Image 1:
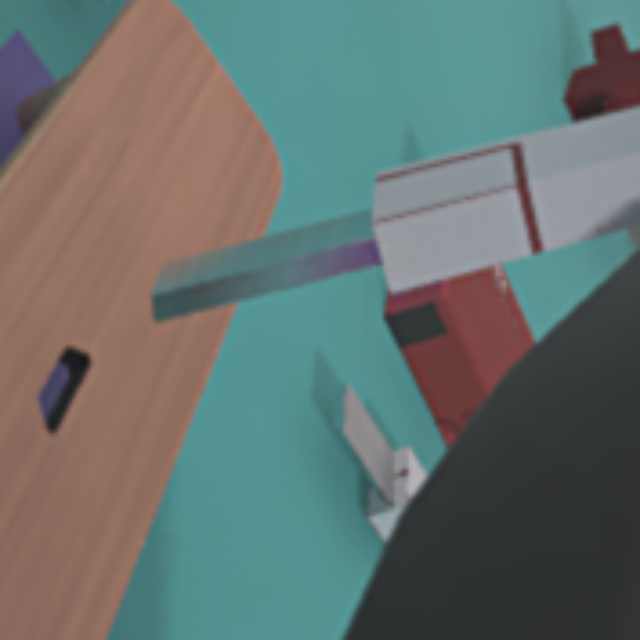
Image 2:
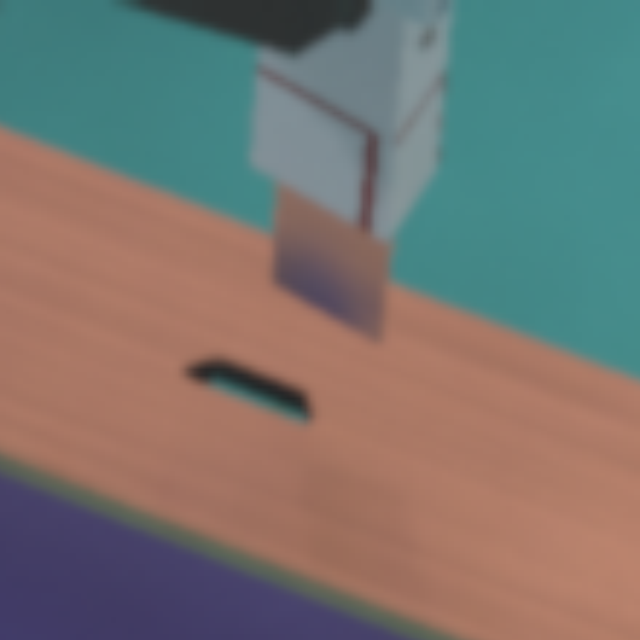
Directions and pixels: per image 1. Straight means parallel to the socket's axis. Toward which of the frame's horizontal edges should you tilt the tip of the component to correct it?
Toward the bottom edge

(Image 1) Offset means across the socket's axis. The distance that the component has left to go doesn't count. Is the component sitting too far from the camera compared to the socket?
Yes

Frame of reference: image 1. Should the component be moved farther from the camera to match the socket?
No

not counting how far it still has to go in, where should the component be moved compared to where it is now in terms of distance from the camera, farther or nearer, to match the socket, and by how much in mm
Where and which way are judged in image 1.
nearer, 3.1 mm

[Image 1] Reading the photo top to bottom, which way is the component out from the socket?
Toward the top

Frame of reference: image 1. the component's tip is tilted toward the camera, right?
yes

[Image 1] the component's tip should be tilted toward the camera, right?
no

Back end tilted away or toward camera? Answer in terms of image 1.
away
